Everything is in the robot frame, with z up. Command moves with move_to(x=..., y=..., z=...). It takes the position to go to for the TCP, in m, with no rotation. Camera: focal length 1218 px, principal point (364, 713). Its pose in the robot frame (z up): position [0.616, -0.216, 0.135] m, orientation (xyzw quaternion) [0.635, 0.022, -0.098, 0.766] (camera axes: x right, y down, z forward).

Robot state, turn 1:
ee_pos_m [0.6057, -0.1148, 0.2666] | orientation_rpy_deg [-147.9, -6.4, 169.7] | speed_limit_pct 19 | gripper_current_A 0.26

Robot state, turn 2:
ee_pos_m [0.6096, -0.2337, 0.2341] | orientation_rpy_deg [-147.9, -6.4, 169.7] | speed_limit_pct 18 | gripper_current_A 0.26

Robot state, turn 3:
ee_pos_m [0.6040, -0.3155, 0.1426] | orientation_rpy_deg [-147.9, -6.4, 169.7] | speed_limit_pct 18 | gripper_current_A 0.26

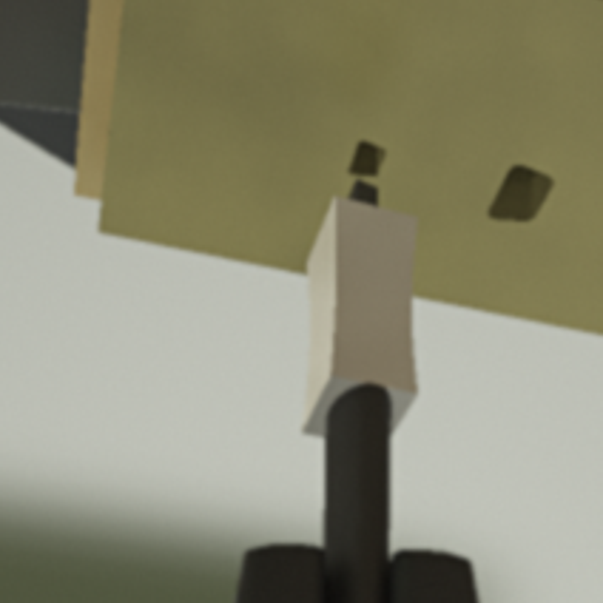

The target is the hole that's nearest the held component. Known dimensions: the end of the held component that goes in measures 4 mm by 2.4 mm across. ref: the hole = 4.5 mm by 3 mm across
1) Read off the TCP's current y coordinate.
-0.3155 m

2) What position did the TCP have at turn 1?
[0.6057, -0.1148, 0.2666]
